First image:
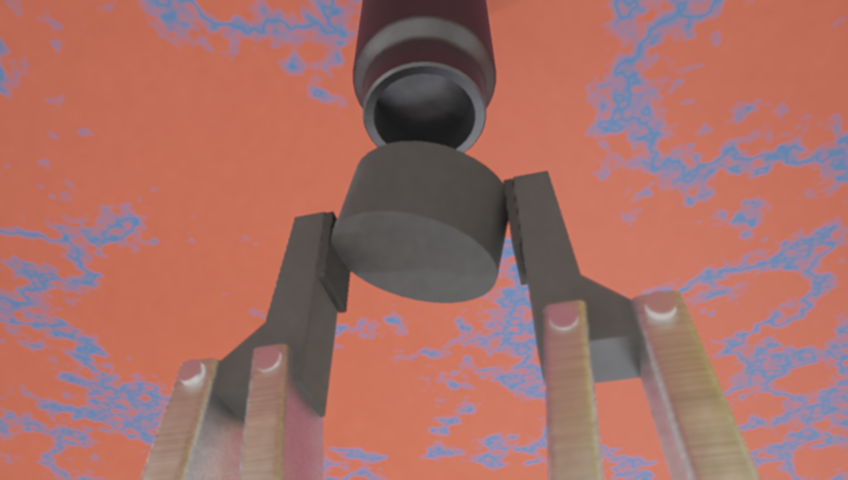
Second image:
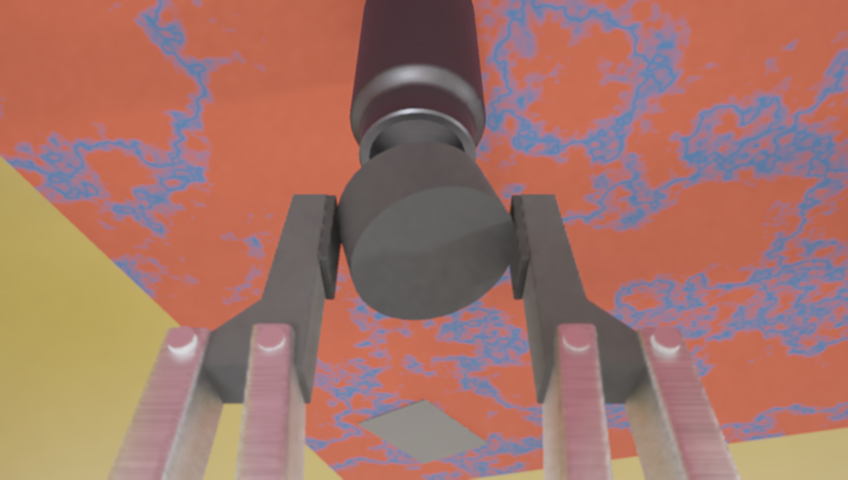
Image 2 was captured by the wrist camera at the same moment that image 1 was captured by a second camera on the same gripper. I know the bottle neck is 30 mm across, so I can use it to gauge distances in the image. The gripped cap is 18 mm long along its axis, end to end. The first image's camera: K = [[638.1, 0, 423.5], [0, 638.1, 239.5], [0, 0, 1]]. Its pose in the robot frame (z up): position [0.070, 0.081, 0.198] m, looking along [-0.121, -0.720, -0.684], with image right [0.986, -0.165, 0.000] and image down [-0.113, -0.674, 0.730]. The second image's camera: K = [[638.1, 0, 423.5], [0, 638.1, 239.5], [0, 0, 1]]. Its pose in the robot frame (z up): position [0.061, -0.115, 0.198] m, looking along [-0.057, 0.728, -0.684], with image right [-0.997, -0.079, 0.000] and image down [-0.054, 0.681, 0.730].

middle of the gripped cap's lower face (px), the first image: (431, 194)
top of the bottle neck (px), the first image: (424, 118)
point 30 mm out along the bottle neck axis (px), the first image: (424, 204)
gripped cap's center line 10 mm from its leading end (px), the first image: (421, 231)
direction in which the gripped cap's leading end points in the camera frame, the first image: [0.23, -0.83, 0.51]
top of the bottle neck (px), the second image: (417, 159)
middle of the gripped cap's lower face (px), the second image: (413, 209)
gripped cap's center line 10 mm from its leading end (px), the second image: (425, 236)
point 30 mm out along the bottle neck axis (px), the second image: (416, 245)
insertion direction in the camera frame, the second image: [0.00, -0.73, 0.68]
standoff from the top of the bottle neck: 22.7 mm
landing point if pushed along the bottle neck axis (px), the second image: (414, 146)
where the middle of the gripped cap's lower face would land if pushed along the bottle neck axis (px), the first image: (431, 131)

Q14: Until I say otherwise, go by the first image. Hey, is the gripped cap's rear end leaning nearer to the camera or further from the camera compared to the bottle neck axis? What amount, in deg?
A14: 11° further

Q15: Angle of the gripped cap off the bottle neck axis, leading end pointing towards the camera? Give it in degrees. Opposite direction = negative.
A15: 11

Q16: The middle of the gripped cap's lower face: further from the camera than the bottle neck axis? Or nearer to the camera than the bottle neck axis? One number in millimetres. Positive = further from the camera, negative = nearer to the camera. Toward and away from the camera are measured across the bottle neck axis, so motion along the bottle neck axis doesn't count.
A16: 3.9

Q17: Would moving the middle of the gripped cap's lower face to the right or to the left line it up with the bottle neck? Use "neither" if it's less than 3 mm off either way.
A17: neither
